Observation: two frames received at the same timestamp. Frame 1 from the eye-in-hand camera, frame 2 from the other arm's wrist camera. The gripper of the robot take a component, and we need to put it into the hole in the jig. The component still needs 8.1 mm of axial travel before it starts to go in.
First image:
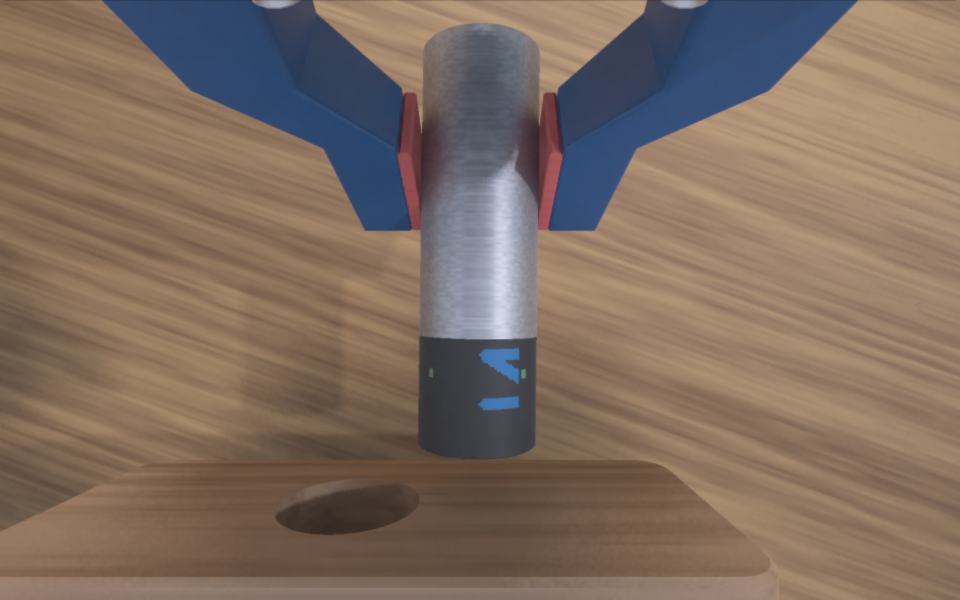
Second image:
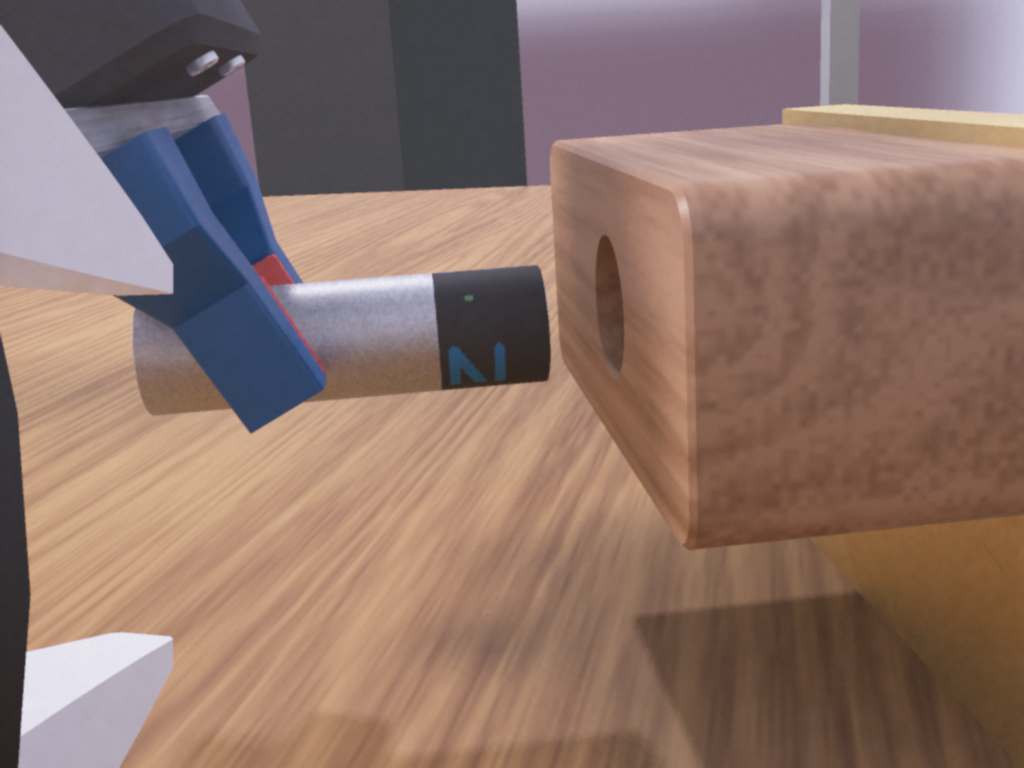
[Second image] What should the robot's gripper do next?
Move the component 2 mm toward the top of the picture and 22 mm toward the viewer. Then slide it straight in.
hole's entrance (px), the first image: (349, 502)
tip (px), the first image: (476, 442)
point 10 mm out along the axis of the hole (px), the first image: (349, 442)
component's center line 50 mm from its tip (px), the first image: (480, 164)
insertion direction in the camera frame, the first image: [0.00, 1.00, -0.01]
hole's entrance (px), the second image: (609, 306)
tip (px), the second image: (543, 323)
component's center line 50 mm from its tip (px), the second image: (262, 346)
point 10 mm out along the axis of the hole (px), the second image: (547, 312)
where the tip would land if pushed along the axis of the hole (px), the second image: (587, 319)
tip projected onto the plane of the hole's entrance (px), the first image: (476, 488)
